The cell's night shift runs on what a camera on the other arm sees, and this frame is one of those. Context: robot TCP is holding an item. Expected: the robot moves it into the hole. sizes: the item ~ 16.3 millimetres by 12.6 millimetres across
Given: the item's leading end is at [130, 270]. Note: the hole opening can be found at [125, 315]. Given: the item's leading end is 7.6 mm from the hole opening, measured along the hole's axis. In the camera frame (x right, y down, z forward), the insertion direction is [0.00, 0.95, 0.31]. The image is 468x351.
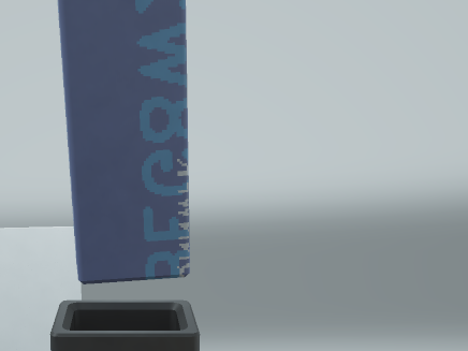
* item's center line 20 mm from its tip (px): [124, 134]
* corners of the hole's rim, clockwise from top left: [74, 303], [175, 303], [182, 328], [68, 328]
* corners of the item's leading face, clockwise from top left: [80, 264], [173, 258], [185, 277], [83, 284]
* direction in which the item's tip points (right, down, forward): [0.05, 0.94, 0.33]
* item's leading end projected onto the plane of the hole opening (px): [130, 318]
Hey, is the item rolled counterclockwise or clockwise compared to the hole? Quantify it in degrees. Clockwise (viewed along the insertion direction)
5° counterclockwise
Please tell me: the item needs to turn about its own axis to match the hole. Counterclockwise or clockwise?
clockwise
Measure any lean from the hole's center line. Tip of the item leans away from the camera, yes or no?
Yes
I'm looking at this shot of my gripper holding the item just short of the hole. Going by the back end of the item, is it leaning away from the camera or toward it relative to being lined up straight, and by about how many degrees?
Toward the camera, 2°
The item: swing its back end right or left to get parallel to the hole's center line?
right
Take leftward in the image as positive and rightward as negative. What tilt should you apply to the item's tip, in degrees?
3°
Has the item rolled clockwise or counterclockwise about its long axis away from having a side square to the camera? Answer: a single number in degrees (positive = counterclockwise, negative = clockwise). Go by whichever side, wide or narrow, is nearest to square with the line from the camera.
5
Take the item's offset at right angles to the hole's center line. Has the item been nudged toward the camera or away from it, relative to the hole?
Toward it
